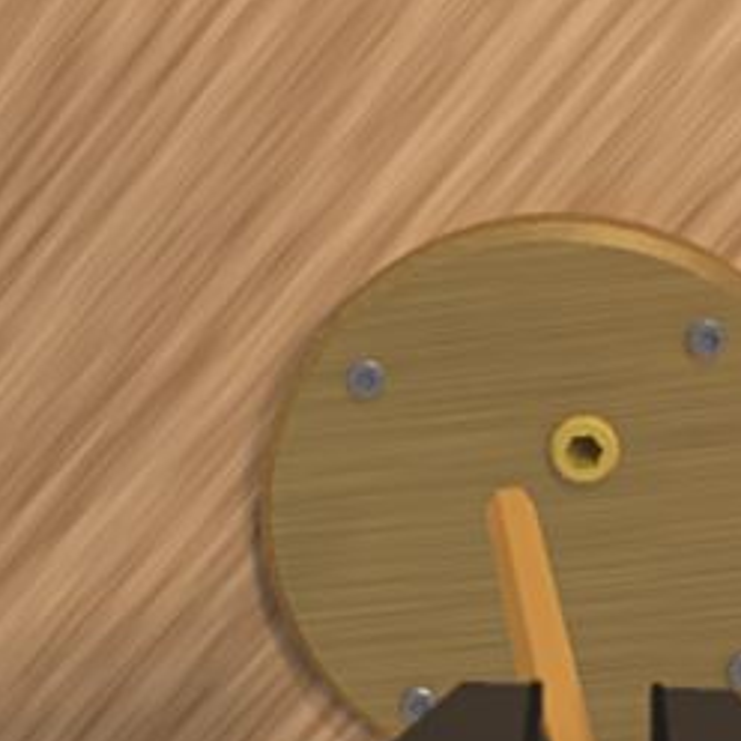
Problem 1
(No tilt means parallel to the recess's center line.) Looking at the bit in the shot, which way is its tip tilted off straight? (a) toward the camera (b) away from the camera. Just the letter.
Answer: a

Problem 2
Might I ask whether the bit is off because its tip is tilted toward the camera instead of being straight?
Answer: Yes

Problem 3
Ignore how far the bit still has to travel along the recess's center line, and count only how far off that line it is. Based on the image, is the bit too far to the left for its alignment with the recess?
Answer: Yes

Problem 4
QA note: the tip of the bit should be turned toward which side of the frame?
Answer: Right

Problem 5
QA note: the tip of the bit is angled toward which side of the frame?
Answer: Left

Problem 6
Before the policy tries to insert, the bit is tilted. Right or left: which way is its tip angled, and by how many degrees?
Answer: Left, 10 degrees

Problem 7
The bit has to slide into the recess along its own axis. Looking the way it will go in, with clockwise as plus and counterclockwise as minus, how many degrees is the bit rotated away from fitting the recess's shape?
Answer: +8°

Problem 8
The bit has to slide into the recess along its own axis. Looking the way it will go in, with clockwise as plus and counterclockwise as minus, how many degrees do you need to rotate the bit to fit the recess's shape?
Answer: -8°

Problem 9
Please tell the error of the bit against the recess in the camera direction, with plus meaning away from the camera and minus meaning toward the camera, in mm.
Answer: -10.7 mm

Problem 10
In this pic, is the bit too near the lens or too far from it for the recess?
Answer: Too near

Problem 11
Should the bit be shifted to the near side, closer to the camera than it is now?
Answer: No
